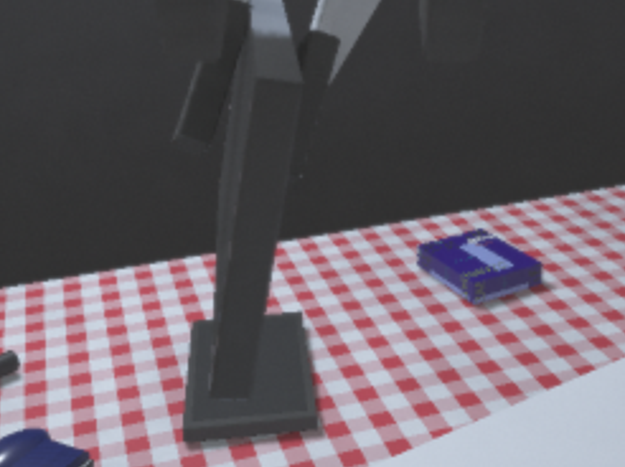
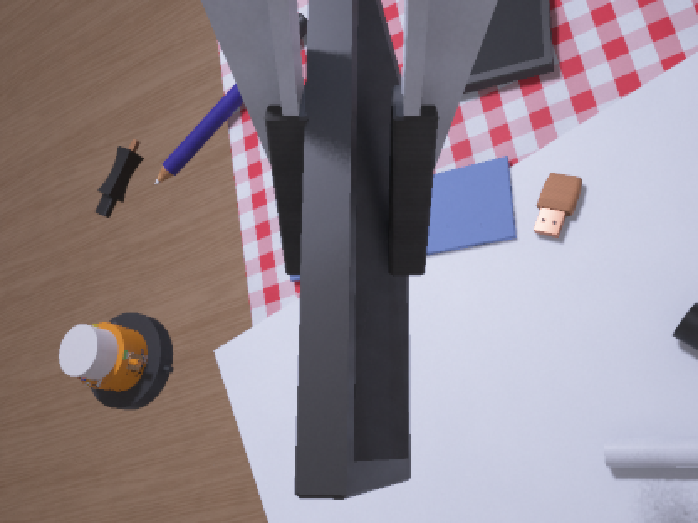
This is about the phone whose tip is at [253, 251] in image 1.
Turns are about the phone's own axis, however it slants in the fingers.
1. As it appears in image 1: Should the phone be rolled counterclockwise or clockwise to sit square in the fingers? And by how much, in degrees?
clockwise, 12°
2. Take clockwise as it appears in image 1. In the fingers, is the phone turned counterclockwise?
yes
